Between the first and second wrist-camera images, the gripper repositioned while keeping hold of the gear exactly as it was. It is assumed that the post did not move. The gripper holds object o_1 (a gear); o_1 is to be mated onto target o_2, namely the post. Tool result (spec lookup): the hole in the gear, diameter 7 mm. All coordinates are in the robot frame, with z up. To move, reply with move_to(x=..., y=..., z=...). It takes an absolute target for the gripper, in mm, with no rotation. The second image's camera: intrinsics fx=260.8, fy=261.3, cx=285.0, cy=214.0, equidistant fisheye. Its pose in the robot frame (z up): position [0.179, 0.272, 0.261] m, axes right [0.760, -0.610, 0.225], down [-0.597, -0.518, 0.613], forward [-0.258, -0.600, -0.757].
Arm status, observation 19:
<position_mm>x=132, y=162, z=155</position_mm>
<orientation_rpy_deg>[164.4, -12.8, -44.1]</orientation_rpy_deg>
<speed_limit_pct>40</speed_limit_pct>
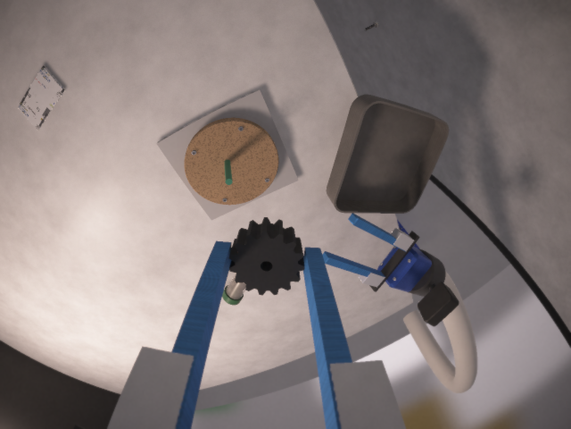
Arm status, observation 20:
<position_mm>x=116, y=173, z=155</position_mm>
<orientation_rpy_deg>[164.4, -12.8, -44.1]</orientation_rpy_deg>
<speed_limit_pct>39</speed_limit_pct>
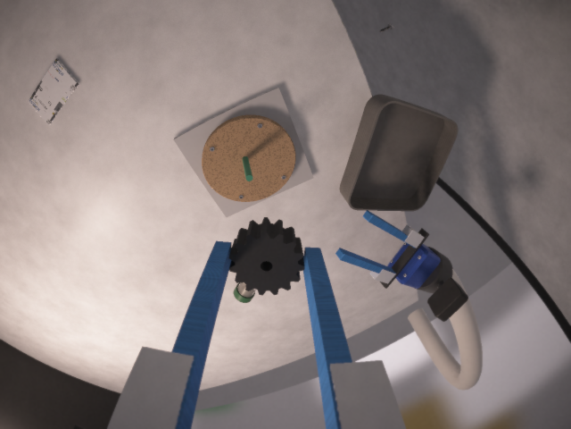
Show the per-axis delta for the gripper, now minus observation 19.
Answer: x=-16, y=11, z=0
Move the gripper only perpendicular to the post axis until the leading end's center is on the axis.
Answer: move_to(x=115, y=173, z=155)
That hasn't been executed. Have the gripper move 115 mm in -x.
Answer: move_to(x=1, y=173, z=155)
